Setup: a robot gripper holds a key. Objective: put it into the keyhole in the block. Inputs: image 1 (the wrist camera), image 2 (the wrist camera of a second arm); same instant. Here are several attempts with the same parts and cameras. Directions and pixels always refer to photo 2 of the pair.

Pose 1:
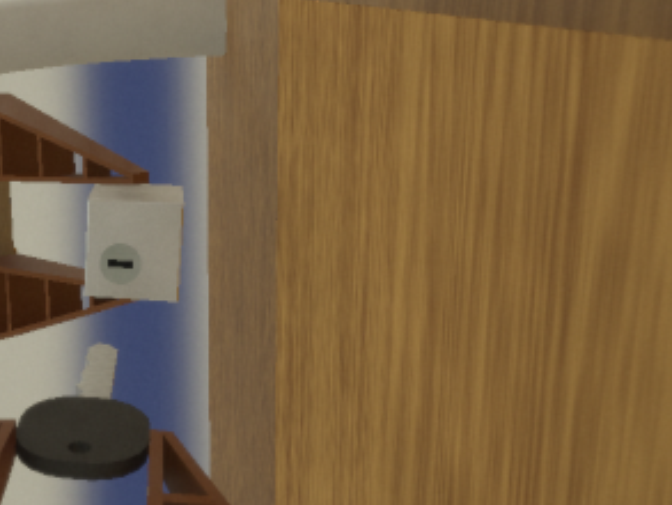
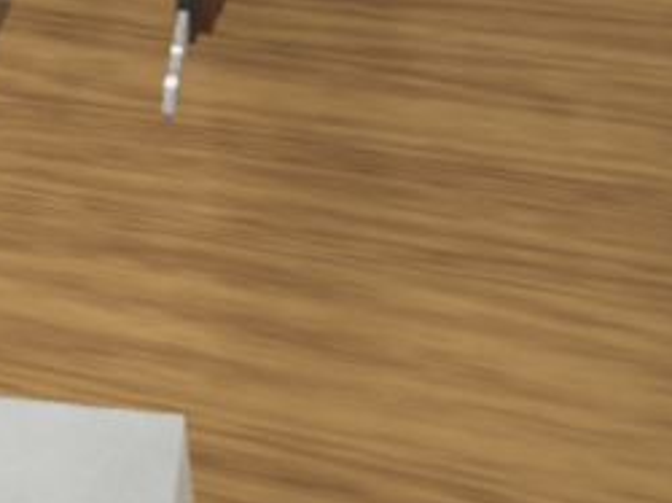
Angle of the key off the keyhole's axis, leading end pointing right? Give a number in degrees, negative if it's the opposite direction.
0
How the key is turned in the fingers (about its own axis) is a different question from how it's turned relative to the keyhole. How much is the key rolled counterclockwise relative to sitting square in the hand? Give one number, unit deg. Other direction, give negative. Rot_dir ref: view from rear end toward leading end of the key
0
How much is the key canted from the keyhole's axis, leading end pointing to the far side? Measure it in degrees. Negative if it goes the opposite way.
0
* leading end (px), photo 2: (167, 116)
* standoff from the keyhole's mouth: 67.6 mm

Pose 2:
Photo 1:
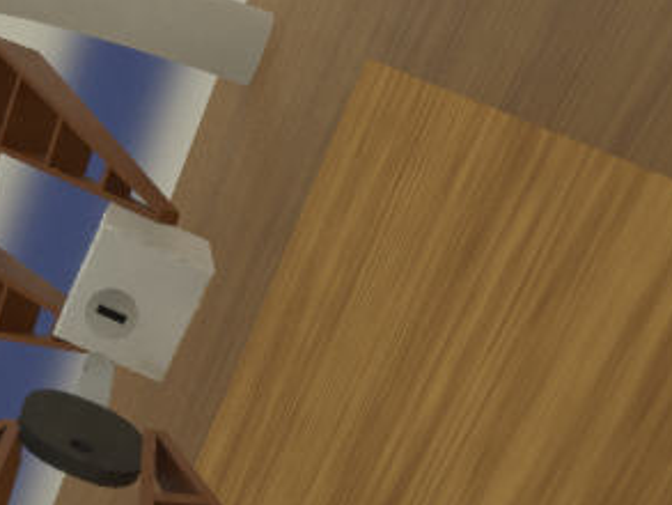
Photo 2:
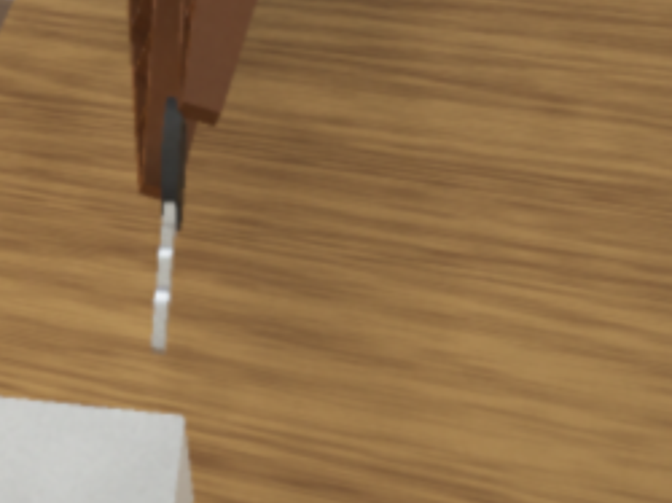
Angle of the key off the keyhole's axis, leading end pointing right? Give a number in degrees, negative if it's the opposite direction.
3
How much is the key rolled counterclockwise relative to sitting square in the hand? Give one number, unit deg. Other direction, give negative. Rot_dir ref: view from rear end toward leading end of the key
-20
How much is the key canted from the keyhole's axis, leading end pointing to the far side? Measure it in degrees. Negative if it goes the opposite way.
0
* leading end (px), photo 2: (158, 351)
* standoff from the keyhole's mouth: 15.8 mm

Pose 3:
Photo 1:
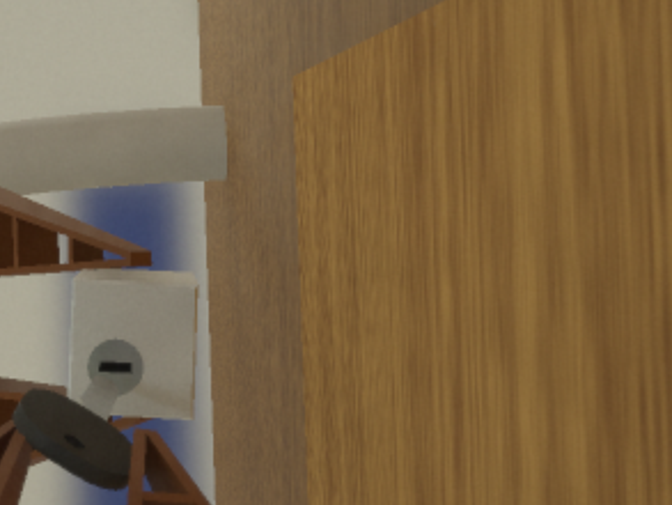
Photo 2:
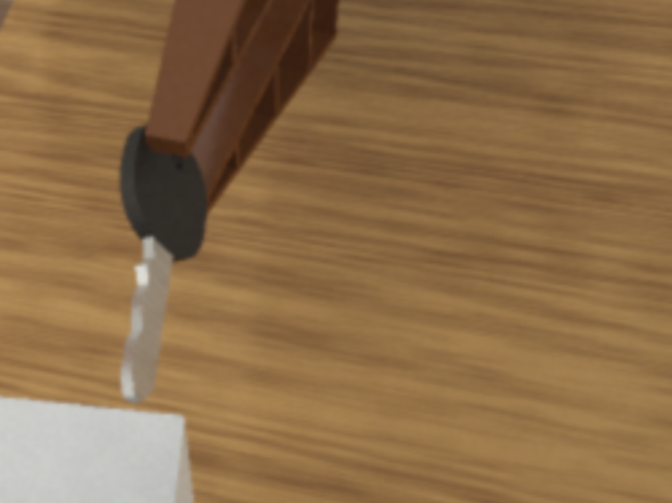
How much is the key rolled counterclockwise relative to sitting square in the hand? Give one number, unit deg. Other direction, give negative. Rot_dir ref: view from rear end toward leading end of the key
-27
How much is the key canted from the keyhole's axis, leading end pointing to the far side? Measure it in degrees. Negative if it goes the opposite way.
3
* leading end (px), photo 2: (132, 399)
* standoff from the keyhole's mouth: 5.9 mm
